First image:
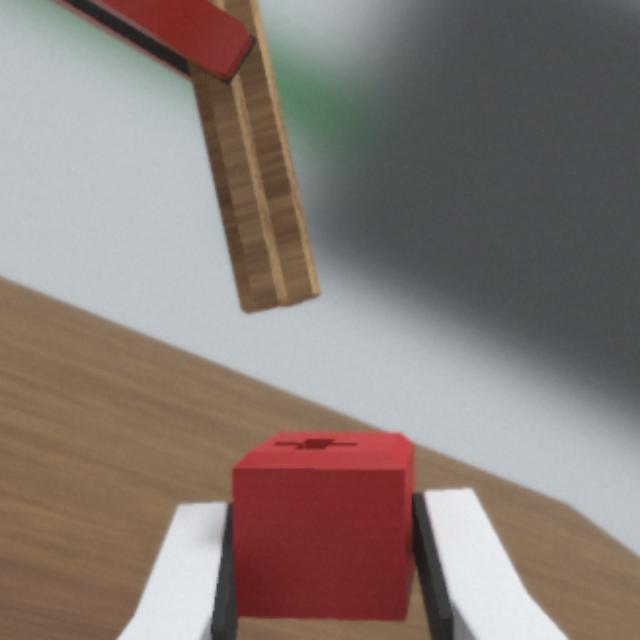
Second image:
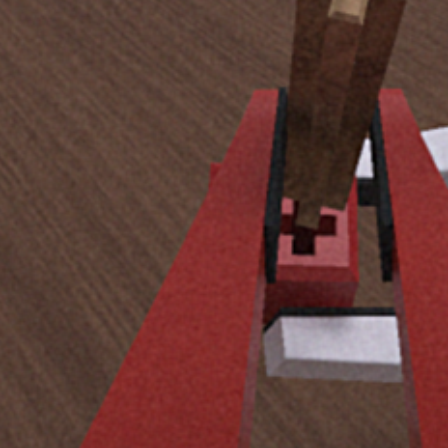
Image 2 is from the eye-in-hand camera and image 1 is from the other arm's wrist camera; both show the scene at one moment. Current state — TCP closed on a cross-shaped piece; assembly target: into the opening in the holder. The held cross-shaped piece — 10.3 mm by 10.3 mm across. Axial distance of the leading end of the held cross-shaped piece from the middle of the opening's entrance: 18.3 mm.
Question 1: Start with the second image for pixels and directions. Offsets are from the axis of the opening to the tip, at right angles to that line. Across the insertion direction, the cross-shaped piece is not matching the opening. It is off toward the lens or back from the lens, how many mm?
Toward the lens, 4.1 mm.

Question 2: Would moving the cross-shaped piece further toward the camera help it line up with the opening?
No

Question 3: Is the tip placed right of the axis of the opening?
Yes

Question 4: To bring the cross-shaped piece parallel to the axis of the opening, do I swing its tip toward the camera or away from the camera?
Toward

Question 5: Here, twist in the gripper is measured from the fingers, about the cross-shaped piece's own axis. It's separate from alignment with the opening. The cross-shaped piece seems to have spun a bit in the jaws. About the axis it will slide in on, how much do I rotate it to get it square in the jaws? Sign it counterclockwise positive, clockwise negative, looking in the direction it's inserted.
13°

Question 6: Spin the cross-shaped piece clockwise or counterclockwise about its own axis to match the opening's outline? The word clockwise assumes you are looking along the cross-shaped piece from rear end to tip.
Counterclockwise

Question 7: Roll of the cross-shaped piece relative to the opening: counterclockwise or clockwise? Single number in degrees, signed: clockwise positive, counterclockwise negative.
12
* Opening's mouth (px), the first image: [315, 444]
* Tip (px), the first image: [281, 306]
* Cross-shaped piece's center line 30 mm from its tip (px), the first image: [234, 83]
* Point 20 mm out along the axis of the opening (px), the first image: [313, 292]
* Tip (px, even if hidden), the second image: [313, 195]
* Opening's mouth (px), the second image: [304, 224]
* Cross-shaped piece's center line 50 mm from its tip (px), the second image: [338, 68]
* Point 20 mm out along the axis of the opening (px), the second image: [312, 165]
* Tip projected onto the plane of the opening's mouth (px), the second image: [305, 247]
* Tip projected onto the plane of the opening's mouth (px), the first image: [283, 444]
